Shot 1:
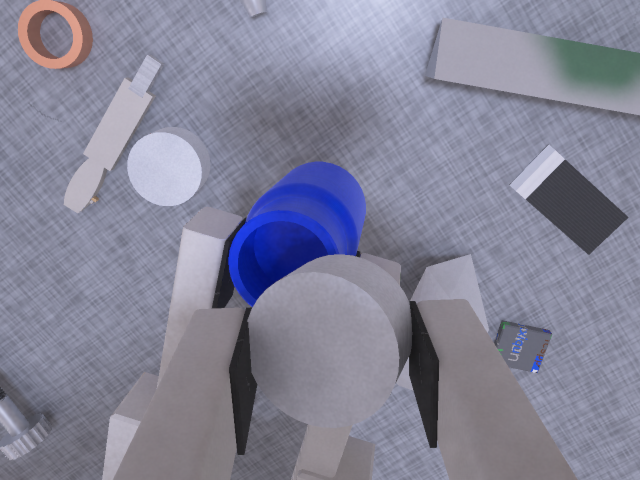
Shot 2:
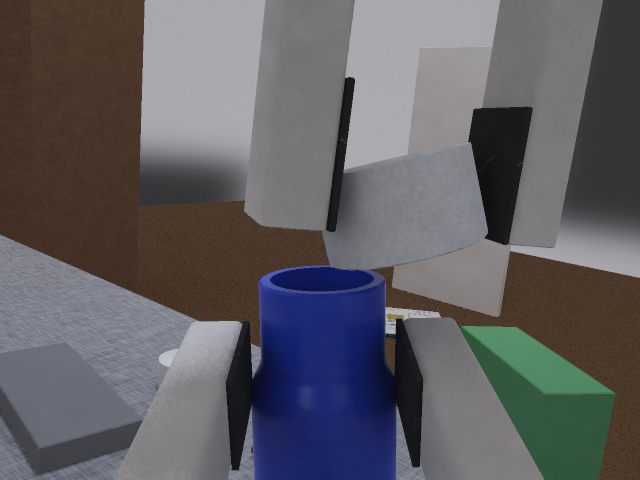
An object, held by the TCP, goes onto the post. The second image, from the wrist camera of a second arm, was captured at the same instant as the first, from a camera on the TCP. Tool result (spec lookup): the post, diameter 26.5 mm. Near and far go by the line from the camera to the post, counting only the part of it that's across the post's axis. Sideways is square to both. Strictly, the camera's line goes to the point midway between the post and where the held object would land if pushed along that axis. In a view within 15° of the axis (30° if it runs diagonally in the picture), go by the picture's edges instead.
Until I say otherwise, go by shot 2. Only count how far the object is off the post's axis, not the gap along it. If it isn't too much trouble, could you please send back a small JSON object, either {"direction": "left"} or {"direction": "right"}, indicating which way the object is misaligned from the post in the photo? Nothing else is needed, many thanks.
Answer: {"direction": "right"}
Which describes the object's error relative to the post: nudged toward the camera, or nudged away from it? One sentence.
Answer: It's nudged toward the camera.
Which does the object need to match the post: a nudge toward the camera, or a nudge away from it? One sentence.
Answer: It needs a nudge away from the camera.
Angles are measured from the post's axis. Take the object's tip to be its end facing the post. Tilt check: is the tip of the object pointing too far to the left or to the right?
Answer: right
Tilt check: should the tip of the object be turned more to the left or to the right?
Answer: left
